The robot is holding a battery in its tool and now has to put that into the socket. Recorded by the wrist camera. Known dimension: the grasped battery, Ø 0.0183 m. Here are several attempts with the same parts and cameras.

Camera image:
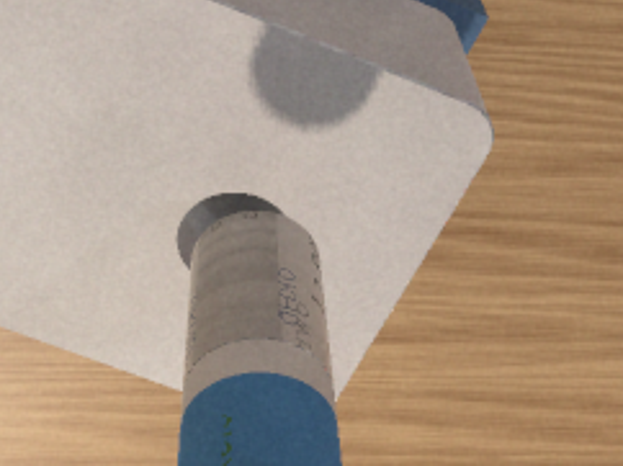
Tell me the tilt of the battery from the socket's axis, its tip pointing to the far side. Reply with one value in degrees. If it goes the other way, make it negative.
-1.1
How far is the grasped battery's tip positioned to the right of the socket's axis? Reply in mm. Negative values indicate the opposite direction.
3.1
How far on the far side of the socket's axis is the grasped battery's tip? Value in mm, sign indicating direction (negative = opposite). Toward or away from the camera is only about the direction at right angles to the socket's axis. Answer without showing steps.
-9.4
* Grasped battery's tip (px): [255, 261]

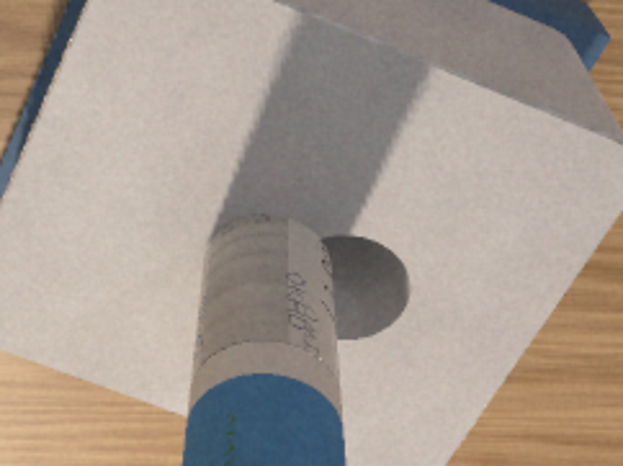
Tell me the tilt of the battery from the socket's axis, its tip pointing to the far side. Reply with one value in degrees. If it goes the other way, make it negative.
0.1
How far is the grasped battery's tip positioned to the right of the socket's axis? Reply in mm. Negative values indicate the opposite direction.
-11.0
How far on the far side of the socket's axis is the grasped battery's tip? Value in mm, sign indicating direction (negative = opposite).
-4.9
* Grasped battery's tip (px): [267, 266]

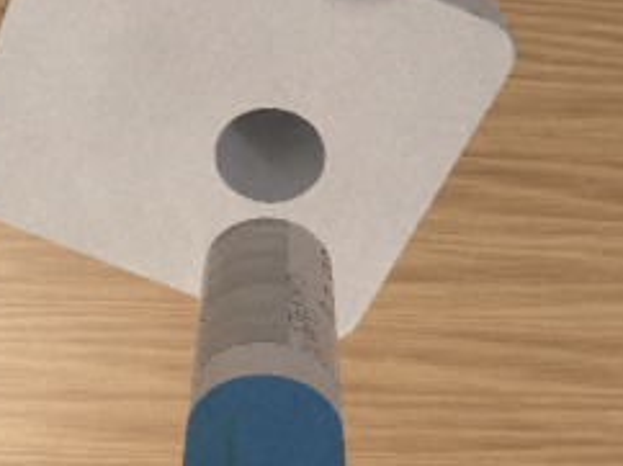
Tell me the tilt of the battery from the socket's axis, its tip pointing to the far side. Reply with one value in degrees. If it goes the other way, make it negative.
0.0
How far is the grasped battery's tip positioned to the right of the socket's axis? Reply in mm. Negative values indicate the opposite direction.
0.0
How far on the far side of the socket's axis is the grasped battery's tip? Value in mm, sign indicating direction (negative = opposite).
0.0
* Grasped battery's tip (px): [267, 268]

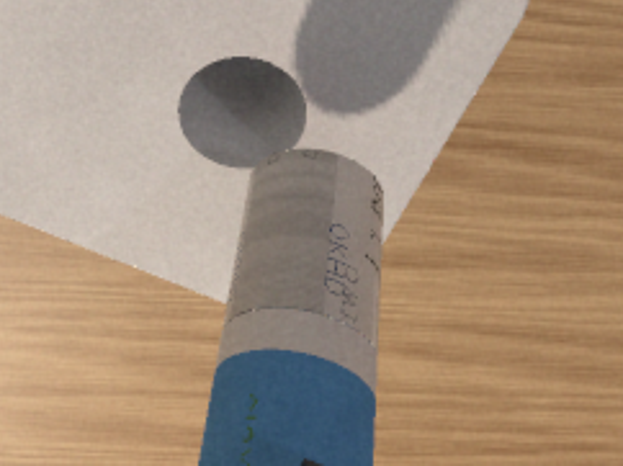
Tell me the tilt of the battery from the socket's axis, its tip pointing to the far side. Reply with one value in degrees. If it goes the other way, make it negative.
-17.5
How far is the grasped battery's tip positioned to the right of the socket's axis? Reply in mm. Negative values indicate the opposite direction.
10.4
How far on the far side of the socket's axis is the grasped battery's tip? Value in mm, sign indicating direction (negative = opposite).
3.9
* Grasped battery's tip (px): [316, 189]

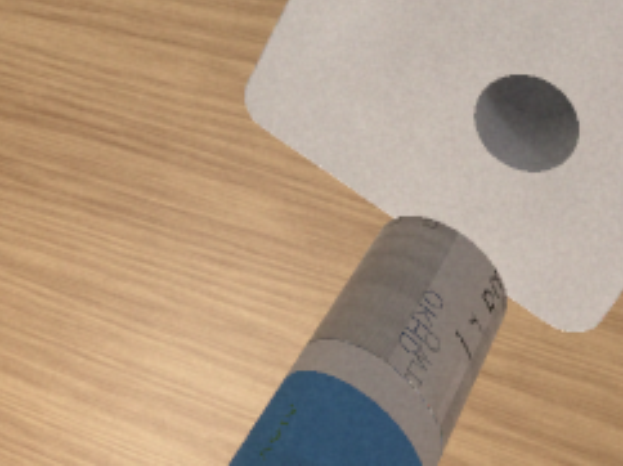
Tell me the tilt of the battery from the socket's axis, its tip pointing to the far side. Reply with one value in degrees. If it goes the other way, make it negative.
-17.1
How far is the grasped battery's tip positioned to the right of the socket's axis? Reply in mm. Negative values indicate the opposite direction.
-5.3
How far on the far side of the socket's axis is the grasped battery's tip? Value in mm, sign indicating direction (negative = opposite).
-1.2
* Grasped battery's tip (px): [440, 272]

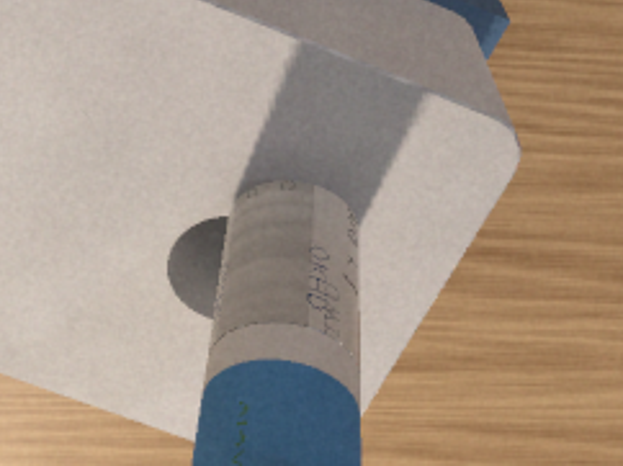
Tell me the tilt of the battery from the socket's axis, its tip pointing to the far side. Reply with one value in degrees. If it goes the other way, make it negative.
-8.2
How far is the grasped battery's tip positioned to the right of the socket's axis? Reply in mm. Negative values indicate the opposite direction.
8.6
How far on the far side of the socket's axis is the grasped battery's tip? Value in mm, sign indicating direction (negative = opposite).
-9.0
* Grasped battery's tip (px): [293, 227]

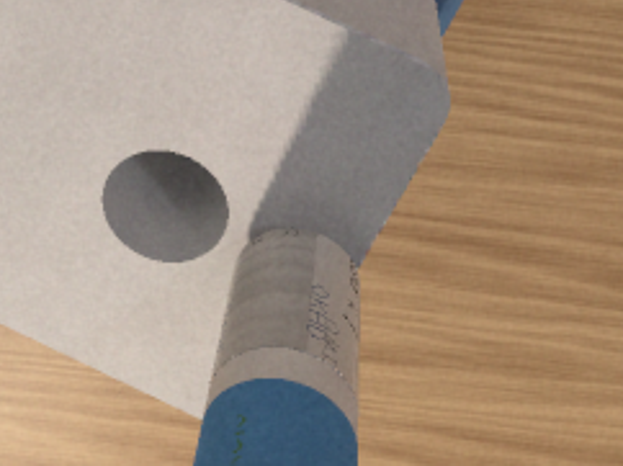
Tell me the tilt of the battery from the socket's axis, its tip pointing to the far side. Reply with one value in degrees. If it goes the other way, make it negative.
0.0
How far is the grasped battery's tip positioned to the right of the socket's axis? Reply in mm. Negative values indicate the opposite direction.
20.8
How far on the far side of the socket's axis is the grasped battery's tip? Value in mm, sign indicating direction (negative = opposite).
4.6
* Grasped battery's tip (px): [296, 281]
